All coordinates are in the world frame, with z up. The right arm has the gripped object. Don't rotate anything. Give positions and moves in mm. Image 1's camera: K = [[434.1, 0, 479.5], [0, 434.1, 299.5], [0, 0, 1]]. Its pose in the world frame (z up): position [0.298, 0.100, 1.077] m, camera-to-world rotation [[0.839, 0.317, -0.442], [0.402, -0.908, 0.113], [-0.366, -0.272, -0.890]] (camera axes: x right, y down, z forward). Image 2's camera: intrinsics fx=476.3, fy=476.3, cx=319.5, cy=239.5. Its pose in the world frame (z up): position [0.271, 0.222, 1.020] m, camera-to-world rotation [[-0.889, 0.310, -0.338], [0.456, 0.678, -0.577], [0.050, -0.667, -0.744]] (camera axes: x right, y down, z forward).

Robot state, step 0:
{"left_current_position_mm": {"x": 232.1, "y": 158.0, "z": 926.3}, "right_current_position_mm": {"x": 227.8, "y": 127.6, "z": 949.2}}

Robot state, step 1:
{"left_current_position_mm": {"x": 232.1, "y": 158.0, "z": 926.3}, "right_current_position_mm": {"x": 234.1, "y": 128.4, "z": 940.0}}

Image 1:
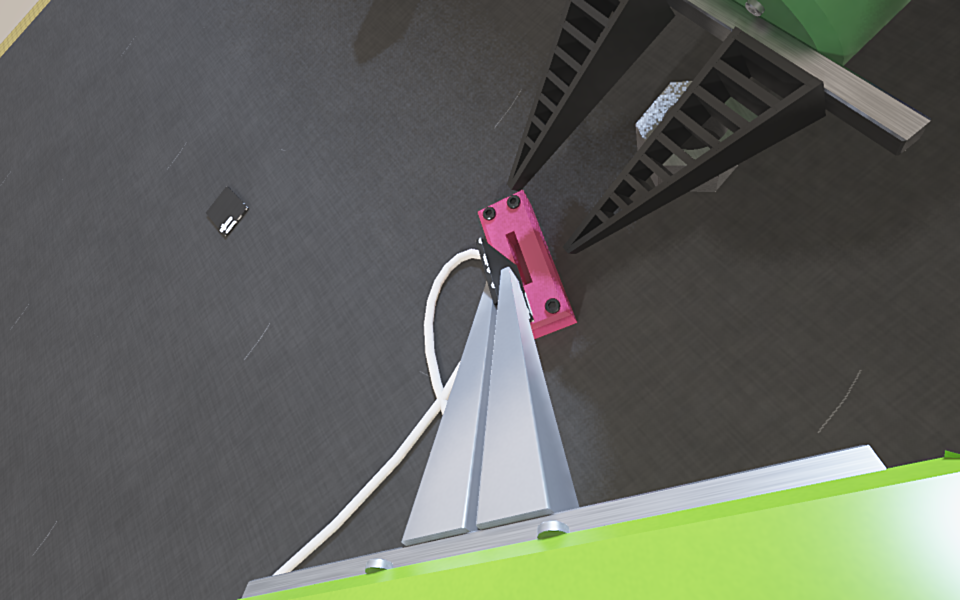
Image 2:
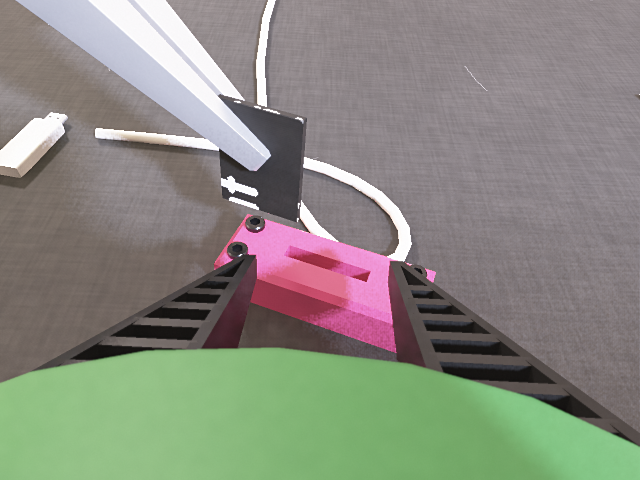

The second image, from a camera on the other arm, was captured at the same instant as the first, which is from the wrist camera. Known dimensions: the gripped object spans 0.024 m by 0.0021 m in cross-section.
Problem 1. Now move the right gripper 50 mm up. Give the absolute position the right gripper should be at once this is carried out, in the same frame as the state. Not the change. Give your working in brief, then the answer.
Now at {"x": 234.1, "y": 128.4, "z": 940.0}
Move by {"x": 0.0, "y": 0.0, "z": 50.0}
x: 234.1 + 0.0 = 234.1
y: 128.4 + 0.0 = 128.4
z: 940.0 + 50.0 = 990.0
So: {"x": 234.1, "y": 128.4, "z": 990.0}
